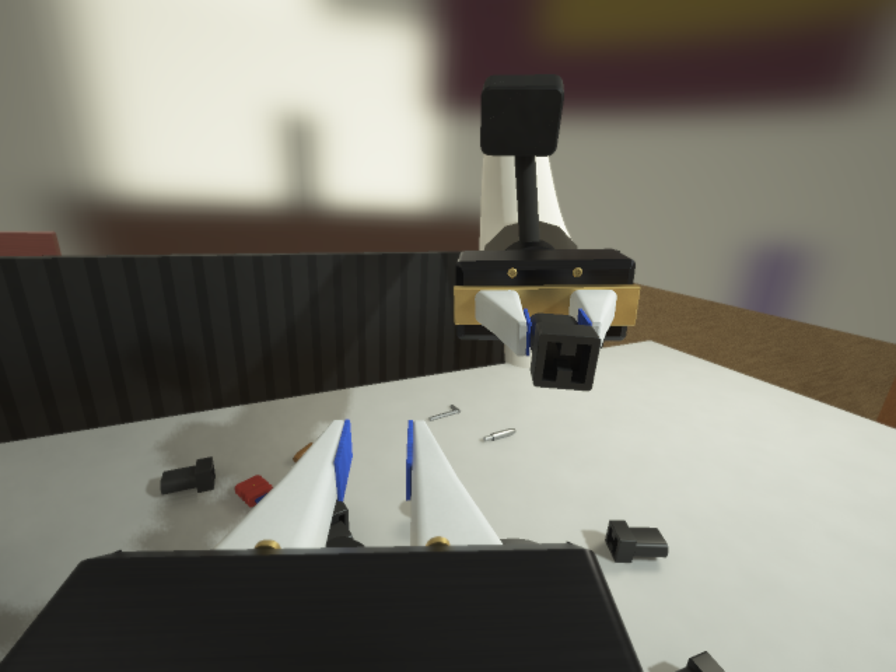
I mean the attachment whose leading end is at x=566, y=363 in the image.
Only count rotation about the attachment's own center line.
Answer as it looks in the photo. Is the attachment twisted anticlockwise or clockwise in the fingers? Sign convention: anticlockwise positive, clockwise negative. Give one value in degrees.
-4.3
